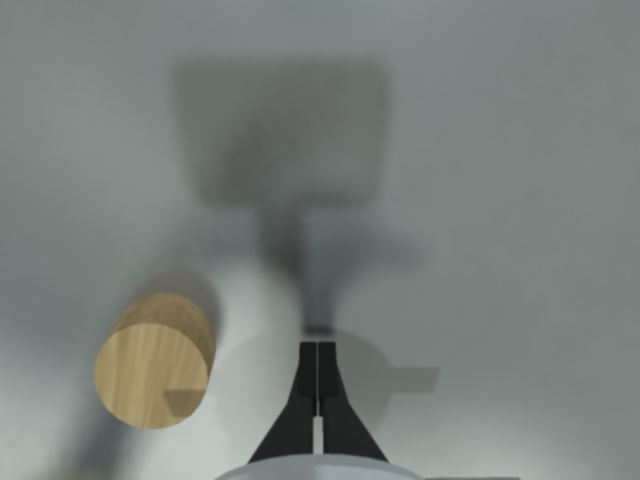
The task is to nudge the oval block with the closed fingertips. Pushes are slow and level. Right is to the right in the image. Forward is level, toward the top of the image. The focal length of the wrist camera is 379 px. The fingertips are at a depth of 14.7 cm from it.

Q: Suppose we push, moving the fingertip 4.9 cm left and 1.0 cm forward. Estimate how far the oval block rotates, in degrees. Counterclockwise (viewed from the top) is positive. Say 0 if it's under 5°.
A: 19

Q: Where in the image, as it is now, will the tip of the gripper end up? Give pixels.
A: (185, 335)

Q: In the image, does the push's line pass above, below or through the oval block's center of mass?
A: Above it

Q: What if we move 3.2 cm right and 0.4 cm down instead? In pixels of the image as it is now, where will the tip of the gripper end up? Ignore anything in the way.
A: (397, 342)

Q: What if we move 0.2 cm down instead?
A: (317, 348)

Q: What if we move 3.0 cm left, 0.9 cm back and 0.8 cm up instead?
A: (239, 384)
